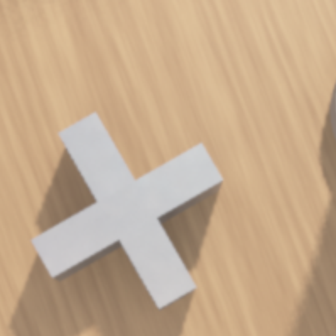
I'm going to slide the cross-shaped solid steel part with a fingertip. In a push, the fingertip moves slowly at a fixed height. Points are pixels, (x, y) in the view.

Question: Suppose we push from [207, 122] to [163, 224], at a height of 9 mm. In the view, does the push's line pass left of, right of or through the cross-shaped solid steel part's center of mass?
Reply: Right of it

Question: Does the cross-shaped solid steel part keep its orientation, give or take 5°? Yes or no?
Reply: No
